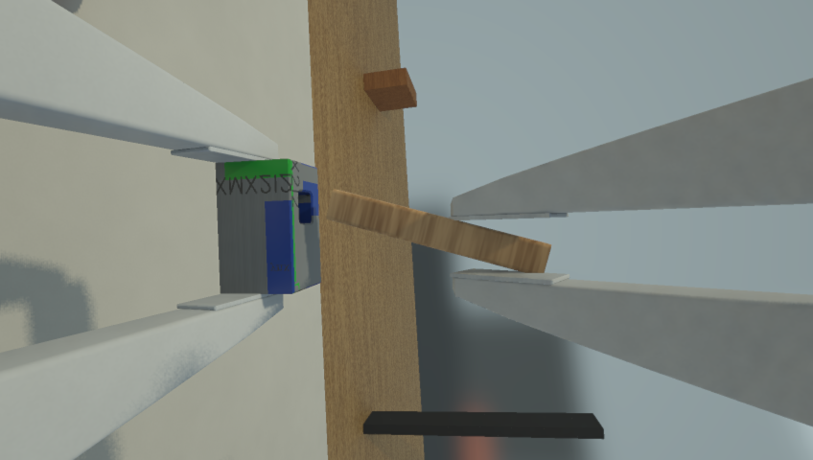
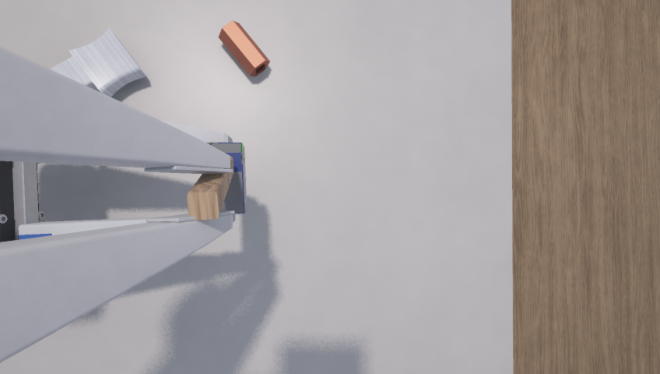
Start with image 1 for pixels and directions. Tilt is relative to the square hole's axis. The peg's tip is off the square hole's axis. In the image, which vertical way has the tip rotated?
Up
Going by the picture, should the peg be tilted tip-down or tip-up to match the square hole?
tip-down
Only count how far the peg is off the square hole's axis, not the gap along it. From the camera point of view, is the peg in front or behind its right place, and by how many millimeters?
Behind, 1.7 mm
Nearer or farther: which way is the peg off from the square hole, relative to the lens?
Farther
